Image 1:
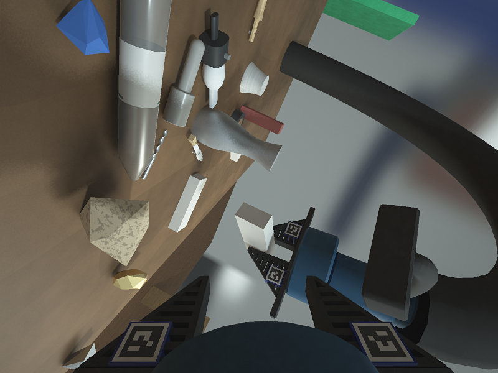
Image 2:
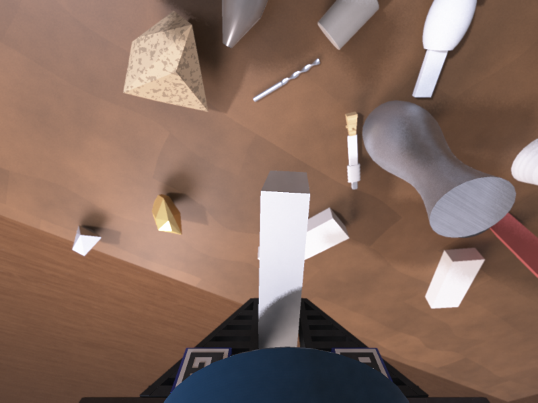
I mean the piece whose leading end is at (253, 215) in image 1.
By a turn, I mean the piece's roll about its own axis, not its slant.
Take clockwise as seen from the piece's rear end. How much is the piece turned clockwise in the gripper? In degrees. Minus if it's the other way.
-6
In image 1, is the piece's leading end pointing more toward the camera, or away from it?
toward
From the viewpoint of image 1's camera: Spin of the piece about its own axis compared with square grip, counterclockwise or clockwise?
clockwise
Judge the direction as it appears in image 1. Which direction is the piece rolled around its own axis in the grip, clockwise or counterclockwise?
clockwise
